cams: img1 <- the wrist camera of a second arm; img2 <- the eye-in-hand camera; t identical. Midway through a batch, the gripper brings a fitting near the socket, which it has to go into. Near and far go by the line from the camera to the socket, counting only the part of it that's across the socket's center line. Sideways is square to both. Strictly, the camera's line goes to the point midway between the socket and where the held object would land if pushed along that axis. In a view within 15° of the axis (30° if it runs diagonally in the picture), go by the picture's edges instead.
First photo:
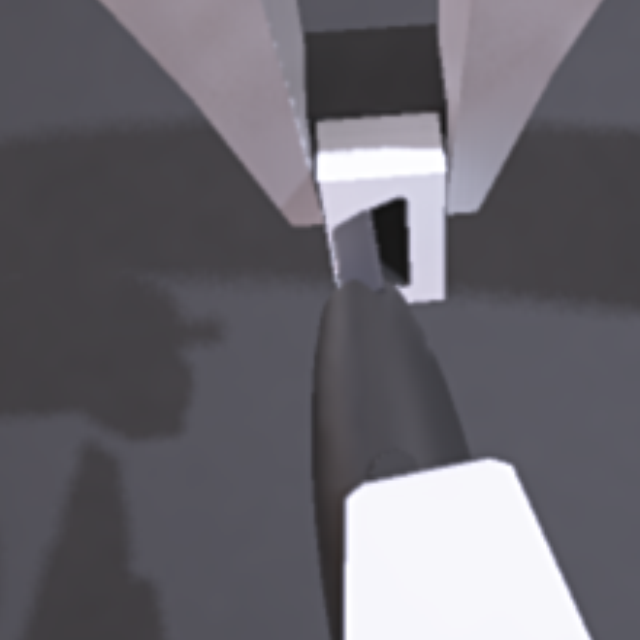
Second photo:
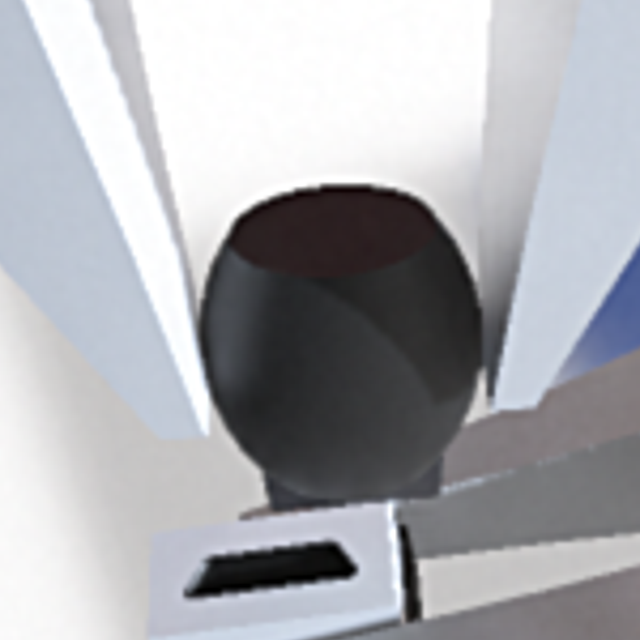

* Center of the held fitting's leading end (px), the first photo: (356, 268)
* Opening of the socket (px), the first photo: (387, 246)
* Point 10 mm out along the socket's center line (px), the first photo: (392, 306)
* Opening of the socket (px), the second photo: (270, 568)
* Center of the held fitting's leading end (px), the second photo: (355, 489)
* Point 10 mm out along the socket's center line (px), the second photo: (255, 536)
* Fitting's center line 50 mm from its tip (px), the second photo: (338, 293)
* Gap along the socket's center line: 12 mm
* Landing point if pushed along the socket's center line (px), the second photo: (367, 529)
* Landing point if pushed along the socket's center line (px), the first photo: (352, 192)
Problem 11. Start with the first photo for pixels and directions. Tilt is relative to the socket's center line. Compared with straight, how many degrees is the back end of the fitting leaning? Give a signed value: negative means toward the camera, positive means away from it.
-7°
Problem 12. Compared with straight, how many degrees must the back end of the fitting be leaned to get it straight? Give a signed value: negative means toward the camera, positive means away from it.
+7°
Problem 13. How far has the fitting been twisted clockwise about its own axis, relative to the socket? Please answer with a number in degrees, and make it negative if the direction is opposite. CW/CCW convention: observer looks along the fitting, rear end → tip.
-1
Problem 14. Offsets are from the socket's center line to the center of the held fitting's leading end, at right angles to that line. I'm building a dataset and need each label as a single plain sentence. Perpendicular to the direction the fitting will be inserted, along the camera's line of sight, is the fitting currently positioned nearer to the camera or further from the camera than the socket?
It is positioned nearer to the camera.
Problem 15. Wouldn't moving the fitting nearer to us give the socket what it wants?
No
